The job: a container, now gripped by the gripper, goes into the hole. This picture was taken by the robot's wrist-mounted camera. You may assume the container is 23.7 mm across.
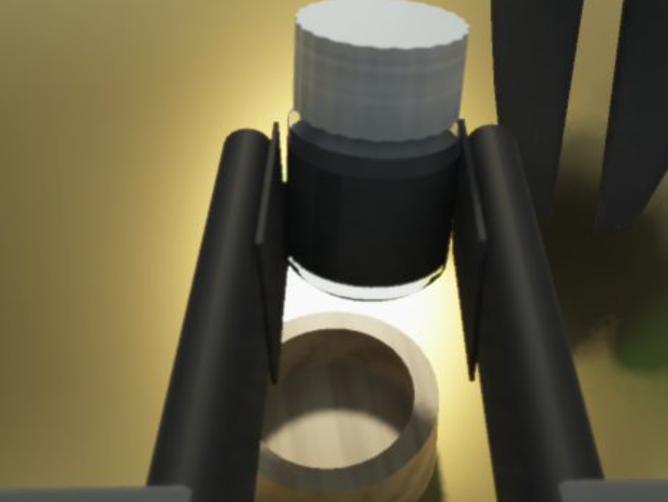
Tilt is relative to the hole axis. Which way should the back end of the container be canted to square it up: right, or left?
It should be canted left.
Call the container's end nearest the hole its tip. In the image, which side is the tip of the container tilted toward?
Left
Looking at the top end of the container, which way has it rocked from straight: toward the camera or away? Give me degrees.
Away from the camera, 11°
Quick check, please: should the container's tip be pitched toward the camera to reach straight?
No
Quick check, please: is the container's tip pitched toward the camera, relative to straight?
Yes
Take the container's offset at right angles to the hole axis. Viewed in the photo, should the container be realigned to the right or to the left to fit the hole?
Left
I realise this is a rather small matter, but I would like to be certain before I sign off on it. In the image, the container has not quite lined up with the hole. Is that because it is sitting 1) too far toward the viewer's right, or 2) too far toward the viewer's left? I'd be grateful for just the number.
1
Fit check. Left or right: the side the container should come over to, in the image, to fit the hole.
Left
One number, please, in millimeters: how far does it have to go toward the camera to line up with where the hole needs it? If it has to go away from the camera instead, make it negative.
+7.3 mm
